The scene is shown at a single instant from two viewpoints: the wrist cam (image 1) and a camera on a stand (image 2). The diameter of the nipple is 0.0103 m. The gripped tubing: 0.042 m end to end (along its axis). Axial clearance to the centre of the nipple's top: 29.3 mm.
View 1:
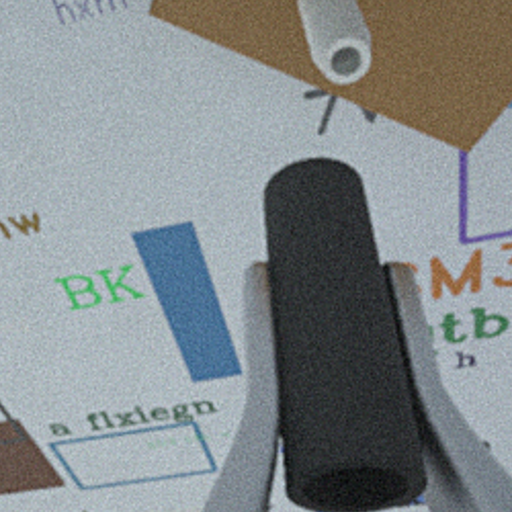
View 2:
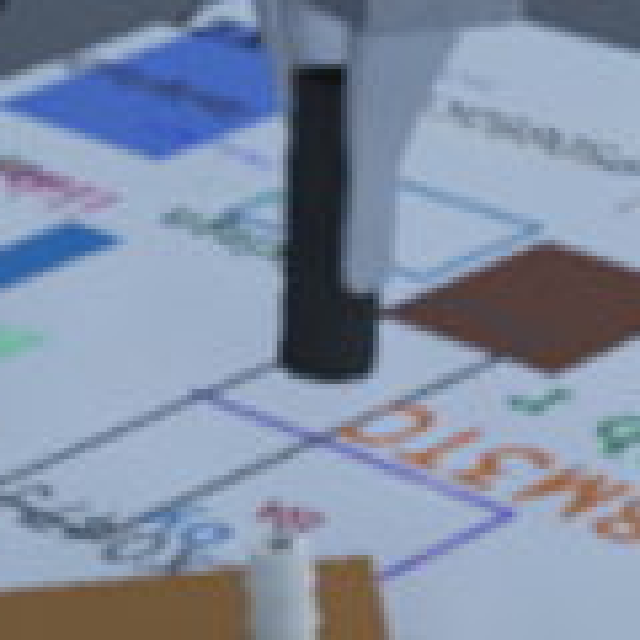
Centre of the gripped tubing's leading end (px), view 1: (312, 194)
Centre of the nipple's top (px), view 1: (346, 61)
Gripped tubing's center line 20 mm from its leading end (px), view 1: (329, 310)
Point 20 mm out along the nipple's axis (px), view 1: (367, 123)
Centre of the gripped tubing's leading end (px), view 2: (326, 367)
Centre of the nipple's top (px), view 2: (277, 543)
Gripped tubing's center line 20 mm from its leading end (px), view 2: (335, 231)
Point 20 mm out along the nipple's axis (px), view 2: (267, 417)
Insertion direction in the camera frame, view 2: [0.05, 0.89, 0.45]
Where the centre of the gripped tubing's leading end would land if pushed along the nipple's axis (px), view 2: (339, 554)
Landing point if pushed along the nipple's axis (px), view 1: (292, 92)
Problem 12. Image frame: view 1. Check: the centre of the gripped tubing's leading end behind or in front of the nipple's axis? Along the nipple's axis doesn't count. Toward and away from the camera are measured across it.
Behind
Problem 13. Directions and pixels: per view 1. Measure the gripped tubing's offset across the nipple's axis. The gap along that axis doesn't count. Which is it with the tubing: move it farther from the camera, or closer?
Move it closer to the camera, 2.4 mm.
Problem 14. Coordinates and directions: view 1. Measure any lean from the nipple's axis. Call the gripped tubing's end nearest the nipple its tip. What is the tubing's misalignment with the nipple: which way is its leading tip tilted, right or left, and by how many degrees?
Right, 3 degrees
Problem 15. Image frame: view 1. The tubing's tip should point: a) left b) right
a
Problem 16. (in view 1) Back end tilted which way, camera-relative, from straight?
Away from the camera.
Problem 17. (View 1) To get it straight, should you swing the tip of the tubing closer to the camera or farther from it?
farther
